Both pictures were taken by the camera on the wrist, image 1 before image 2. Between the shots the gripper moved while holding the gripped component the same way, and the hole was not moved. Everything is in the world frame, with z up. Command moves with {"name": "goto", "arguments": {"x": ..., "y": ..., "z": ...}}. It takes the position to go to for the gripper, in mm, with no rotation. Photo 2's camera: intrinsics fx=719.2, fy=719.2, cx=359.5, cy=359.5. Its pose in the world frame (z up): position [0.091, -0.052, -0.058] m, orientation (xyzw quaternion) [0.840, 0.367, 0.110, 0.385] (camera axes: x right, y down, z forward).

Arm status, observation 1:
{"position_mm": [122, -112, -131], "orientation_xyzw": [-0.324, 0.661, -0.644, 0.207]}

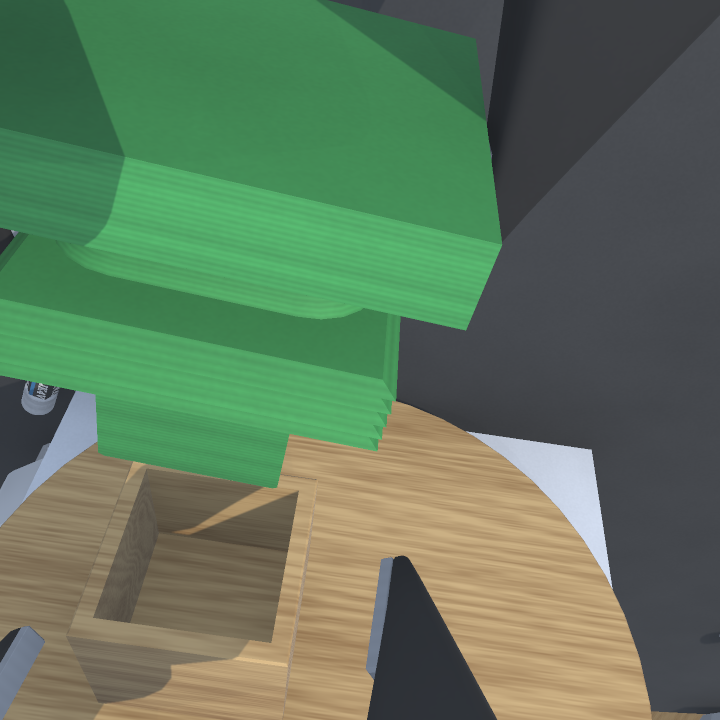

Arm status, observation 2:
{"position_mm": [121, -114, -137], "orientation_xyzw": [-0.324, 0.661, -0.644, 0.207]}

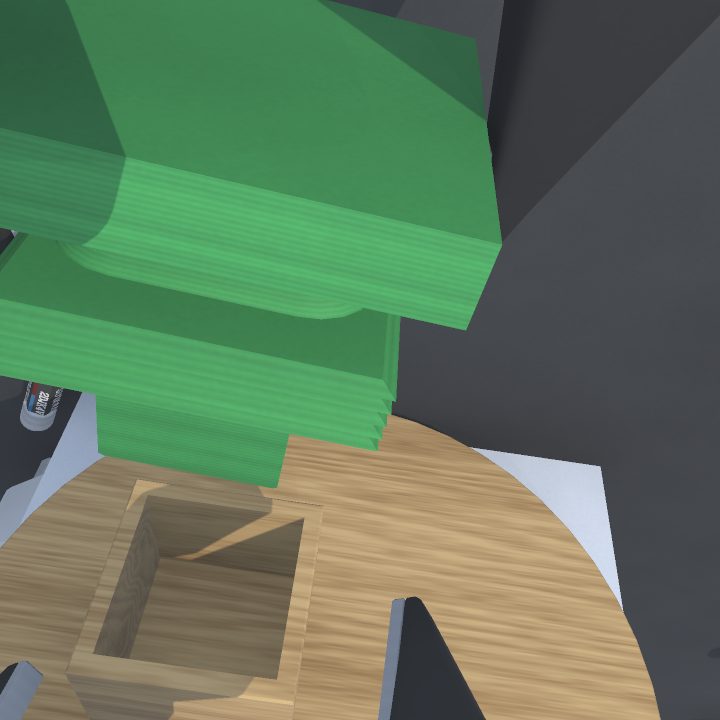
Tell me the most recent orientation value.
[-0.324, 0.661, -0.644, 0.207]
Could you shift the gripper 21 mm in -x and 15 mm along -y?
{"name": "goto", "arguments": {"x": 100, "y": -129, "z": -137}}
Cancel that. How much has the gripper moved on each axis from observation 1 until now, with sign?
[-1, -2, -6]
